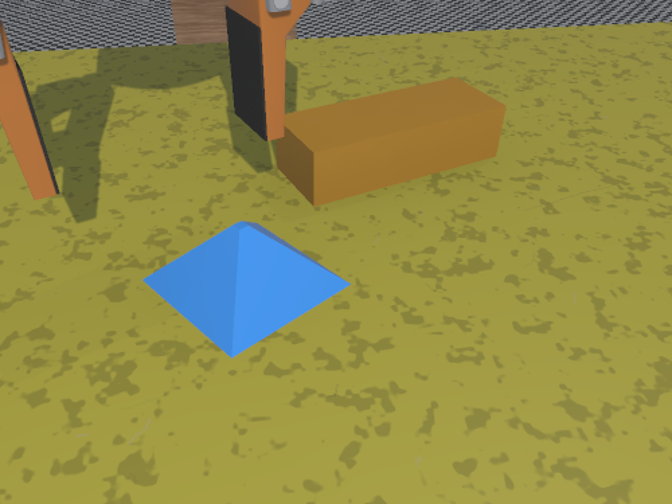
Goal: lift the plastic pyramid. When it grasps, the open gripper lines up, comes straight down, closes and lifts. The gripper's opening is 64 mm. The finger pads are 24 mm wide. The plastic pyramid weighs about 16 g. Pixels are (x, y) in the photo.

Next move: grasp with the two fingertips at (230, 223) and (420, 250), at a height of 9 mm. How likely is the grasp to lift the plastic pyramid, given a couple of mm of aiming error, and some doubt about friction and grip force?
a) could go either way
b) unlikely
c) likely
b
